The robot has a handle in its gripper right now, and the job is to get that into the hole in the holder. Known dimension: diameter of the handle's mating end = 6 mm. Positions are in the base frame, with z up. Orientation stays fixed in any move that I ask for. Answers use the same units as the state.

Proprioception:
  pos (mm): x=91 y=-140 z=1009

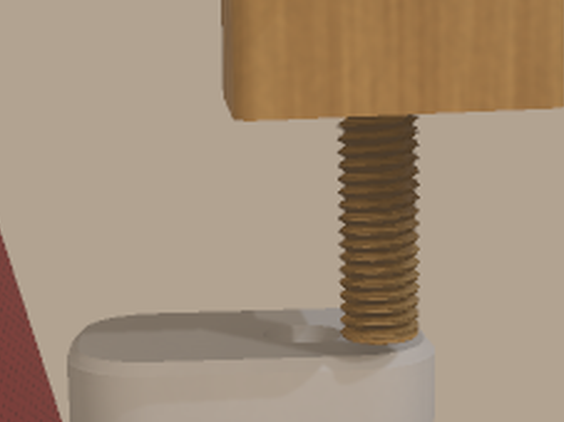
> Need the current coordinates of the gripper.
x=91 y=-140 z=1009
